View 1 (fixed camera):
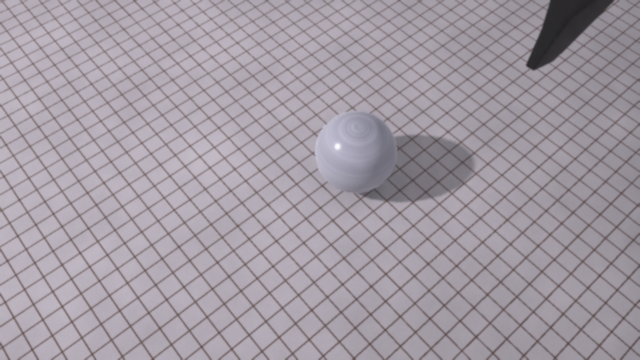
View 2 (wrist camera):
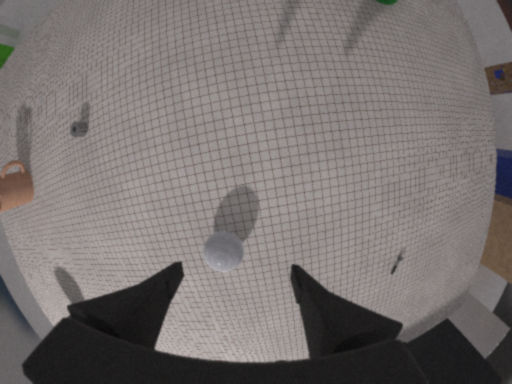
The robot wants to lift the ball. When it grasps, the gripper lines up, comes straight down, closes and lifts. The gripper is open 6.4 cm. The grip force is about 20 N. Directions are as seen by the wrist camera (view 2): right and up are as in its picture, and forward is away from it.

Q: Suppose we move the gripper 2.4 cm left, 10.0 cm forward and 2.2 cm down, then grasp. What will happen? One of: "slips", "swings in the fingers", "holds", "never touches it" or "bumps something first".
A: holds
